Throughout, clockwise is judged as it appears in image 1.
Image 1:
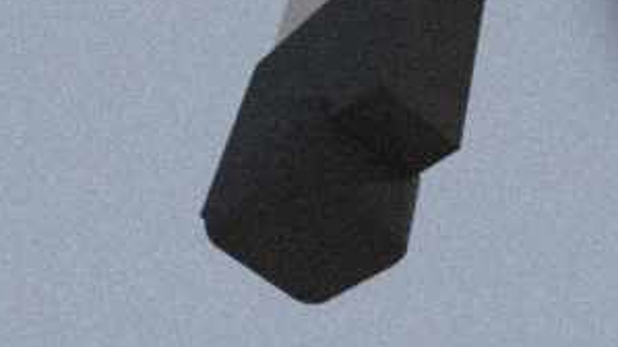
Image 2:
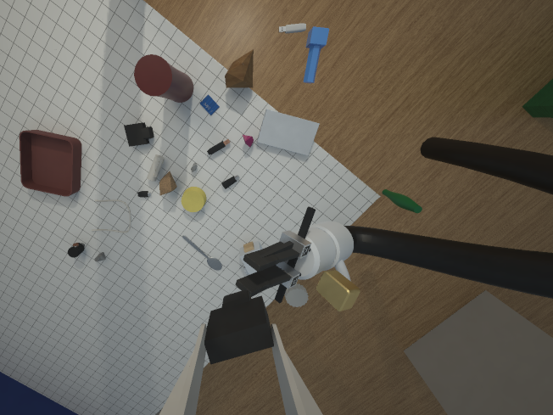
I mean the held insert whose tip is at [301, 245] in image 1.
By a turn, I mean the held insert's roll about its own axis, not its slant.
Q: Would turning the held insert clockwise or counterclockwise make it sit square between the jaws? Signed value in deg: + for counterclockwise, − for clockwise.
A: 17
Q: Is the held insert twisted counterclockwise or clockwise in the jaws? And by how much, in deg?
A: clockwise, 17°
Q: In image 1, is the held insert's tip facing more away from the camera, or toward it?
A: toward
